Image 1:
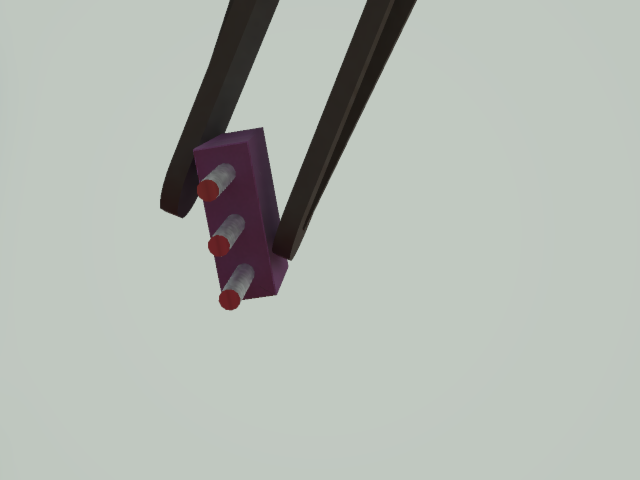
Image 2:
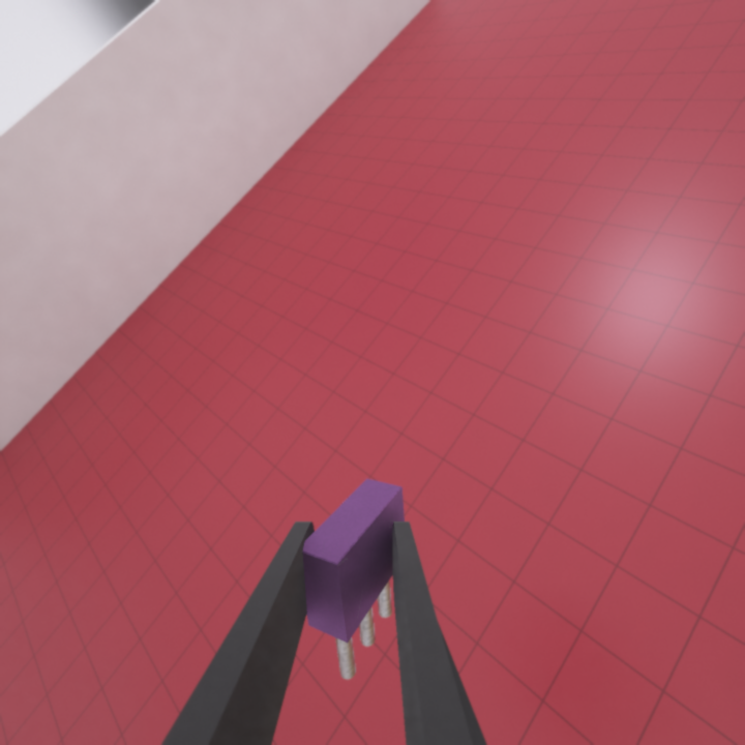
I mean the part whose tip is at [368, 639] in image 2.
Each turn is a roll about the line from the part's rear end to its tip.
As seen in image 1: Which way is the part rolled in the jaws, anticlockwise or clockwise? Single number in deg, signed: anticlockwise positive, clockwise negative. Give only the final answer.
+29
